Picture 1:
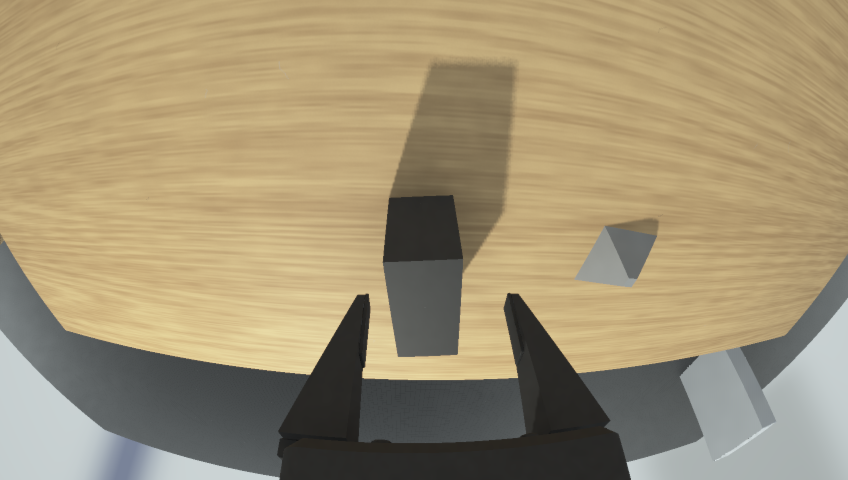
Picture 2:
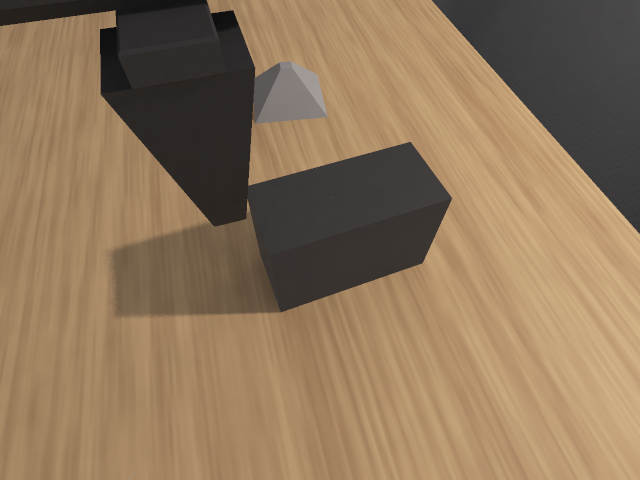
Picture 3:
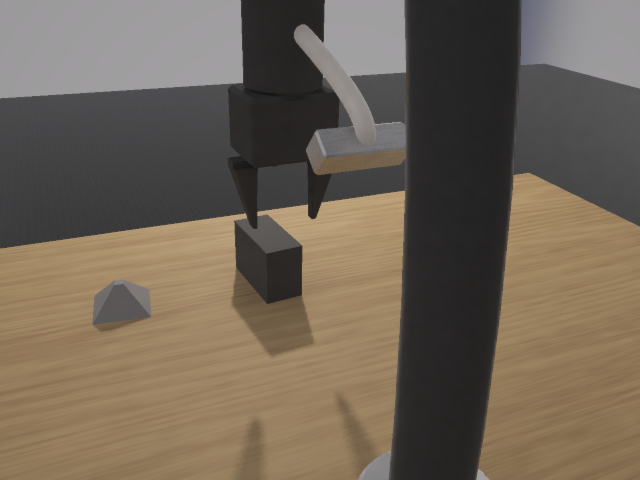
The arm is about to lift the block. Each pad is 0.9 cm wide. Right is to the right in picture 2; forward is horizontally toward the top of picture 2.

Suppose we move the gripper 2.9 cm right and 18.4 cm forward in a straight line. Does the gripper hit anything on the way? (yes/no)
no
